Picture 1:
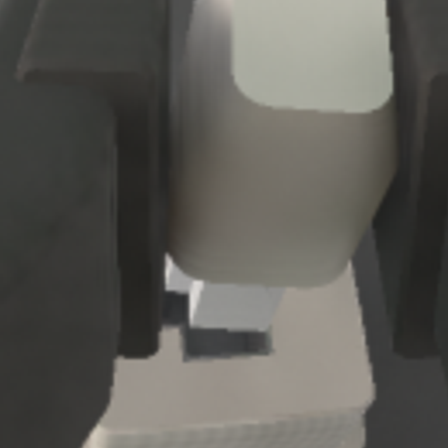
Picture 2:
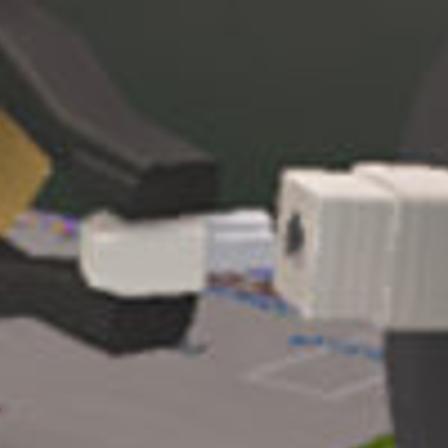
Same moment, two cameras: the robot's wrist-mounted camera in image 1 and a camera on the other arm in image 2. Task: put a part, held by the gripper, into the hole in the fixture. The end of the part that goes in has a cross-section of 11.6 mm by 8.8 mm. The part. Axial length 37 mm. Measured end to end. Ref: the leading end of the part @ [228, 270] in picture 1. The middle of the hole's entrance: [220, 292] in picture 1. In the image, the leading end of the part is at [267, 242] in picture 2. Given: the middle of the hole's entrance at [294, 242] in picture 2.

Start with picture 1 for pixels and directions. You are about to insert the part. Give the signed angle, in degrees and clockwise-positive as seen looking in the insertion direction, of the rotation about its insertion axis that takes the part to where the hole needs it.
-8°

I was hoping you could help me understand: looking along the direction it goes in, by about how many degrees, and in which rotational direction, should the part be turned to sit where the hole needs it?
8° counterclockwise

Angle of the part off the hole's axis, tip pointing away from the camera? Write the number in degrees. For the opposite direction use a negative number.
-5

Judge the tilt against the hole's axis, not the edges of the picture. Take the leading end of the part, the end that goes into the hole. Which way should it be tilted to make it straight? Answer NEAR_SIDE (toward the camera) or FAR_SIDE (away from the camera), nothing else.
FAR_SIDE

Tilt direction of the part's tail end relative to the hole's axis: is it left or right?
right
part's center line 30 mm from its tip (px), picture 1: [292, 85]
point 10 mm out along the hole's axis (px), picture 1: [229, 251]
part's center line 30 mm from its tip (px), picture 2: [121, 250]
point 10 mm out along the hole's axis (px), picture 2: [246, 240]
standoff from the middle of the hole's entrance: 5.6 mm
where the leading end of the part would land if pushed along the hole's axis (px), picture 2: [293, 243]
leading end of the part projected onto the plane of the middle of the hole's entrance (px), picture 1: [223, 292]
